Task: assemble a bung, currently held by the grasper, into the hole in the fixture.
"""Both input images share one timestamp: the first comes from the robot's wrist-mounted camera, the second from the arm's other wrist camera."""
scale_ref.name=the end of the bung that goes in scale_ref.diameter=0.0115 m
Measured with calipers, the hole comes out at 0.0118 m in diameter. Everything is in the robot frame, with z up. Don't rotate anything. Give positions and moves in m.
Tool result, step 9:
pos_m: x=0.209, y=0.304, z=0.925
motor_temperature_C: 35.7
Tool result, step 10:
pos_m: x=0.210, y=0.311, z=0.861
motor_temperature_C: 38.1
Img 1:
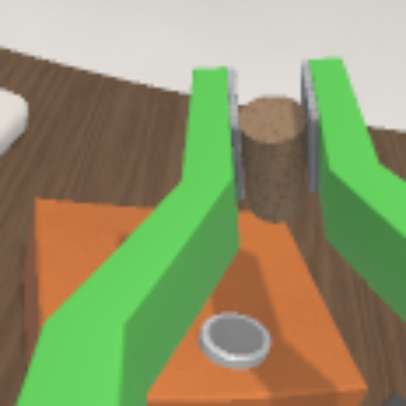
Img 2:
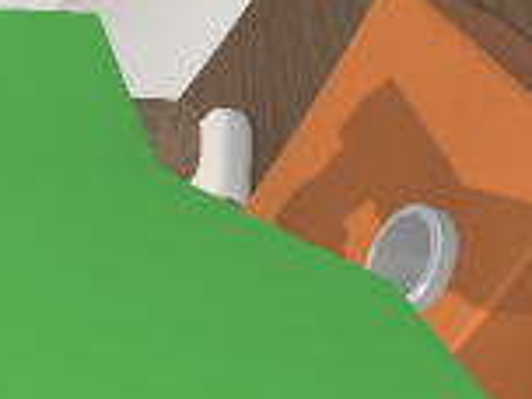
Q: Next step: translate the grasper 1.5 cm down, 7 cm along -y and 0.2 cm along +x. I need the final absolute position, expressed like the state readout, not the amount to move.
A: x=0.212, y=0.241, z=0.846

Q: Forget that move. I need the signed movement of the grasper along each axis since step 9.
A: x=0.001, y=0.007, z=-0.064
